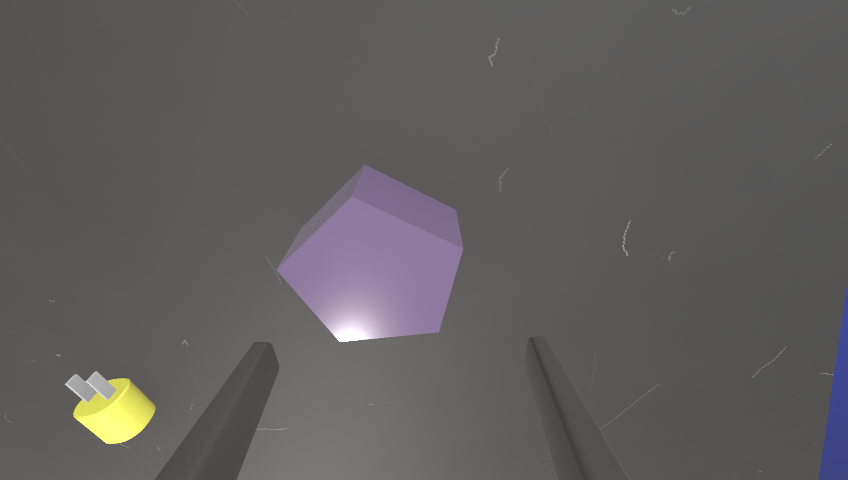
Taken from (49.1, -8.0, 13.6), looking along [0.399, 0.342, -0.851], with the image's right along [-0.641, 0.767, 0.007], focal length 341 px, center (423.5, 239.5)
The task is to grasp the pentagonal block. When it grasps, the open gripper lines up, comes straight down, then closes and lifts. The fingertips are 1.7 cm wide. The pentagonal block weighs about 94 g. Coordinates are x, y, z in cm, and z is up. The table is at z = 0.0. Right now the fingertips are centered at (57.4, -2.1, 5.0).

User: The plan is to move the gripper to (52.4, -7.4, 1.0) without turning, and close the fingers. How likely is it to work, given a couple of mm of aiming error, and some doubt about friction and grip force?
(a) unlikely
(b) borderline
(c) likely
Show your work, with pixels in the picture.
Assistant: Open fingertips: (247, 128) and (505, 123)
Their height above the table: 1.0 cm
Way in: clear.
Between the pads: nothing. They close 0.9 cm to the side of it.
Answer: a
